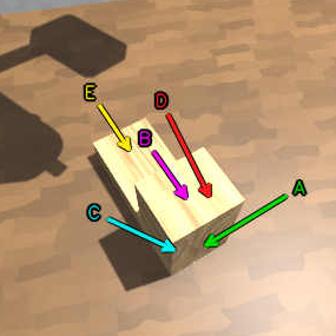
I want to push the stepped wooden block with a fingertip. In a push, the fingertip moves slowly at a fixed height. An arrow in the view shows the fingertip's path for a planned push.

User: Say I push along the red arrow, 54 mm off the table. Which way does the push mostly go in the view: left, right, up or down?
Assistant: down

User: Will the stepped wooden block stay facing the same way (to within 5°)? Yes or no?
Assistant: No
